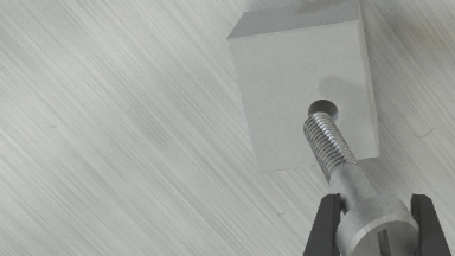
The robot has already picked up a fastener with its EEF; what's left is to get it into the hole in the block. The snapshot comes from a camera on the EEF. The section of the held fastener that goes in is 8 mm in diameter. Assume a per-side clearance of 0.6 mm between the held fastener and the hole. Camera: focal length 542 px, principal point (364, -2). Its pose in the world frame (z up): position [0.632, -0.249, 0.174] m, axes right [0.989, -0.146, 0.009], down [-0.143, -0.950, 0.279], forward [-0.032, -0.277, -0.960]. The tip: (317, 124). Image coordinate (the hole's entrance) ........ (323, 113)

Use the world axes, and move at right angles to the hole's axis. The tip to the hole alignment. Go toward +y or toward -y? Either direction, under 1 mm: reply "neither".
-y

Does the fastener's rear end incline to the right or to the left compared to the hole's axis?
Right

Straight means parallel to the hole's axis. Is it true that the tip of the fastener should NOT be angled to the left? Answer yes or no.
yes

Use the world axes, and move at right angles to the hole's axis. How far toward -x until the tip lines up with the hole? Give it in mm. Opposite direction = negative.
2

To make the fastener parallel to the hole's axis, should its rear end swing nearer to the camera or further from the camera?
Nearer

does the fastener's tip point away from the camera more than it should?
no

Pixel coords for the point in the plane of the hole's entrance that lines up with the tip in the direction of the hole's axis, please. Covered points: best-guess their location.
(323, 81)

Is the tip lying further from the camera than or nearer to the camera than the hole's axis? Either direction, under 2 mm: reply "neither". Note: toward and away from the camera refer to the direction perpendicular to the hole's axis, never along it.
Nearer

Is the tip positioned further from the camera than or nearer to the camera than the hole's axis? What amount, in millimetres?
Nearer, 10 mm

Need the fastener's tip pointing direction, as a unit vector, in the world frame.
[-0.35, 0.16, -0.92]

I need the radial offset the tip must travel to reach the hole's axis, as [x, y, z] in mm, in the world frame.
[-1.9, -10.4, 0.0]

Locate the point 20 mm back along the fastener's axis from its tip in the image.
(344, 175)

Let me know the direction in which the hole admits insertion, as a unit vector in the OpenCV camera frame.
[-0.01, -0.28, 0.96]
